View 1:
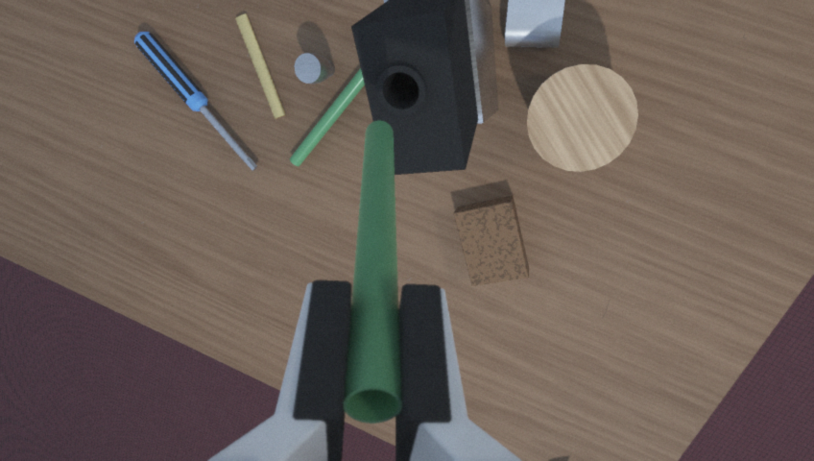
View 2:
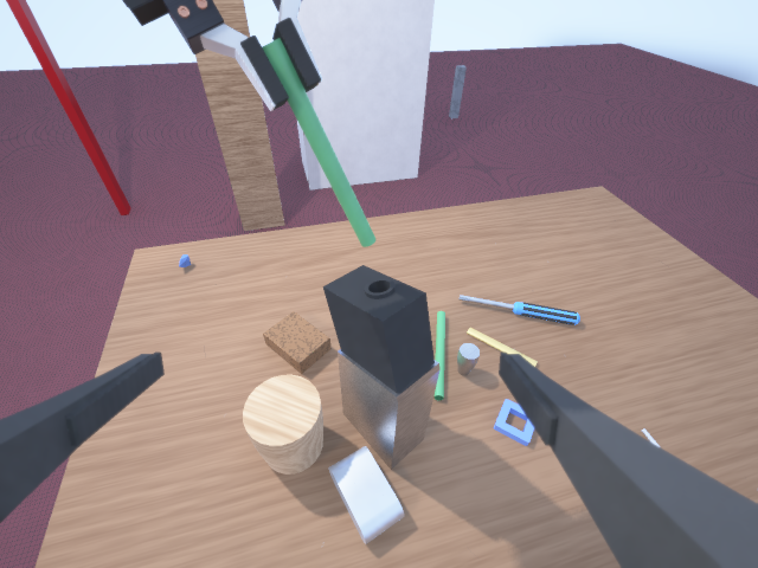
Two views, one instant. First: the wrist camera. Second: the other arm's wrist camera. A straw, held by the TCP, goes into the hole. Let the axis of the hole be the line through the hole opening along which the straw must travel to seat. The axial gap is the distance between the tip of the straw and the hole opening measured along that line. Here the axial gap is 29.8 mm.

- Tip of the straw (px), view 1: (379, 133)
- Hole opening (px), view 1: (400, 91)
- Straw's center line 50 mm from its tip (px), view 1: (377, 207)
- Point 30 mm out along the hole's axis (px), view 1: (381, 118)
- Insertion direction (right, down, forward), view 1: [0.21, -0.55, 0.81]
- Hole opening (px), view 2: (379, 286)
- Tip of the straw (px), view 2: (368, 242)
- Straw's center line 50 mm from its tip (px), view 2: (333, 169)
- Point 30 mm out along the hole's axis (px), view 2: (371, 245)
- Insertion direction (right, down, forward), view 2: [0.16, 0.84, 0.51]
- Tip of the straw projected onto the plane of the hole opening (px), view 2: (376, 282)
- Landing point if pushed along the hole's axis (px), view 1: (398, 105)

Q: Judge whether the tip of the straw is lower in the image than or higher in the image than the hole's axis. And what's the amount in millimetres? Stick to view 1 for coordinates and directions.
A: Lower, 6.0 mm

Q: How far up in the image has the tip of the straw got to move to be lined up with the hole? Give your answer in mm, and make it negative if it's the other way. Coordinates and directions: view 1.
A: 6.0

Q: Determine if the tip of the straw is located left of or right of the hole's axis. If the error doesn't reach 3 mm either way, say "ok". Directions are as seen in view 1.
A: ok

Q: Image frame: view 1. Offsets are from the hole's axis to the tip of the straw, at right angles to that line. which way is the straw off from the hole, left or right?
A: left

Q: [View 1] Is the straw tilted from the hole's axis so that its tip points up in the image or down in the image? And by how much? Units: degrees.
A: Up, 1°

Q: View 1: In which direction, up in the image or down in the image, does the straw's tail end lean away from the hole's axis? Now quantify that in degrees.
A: Down, 1°

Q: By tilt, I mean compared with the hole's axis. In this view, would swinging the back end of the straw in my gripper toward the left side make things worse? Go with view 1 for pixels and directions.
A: No

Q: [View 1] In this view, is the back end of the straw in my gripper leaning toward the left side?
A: No

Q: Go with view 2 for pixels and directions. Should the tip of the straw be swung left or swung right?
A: It should be swung left.

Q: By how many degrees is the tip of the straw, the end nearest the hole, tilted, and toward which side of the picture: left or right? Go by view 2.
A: 13° to the right

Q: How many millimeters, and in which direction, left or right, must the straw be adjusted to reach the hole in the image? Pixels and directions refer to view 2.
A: 1.3 mm, right

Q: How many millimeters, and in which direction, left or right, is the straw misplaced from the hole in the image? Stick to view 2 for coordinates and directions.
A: 1.3 mm, left

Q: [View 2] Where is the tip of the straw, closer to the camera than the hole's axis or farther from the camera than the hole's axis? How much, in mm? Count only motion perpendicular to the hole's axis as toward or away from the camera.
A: Farther, 6.0 mm

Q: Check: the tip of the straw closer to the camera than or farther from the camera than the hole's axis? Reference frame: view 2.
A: Farther
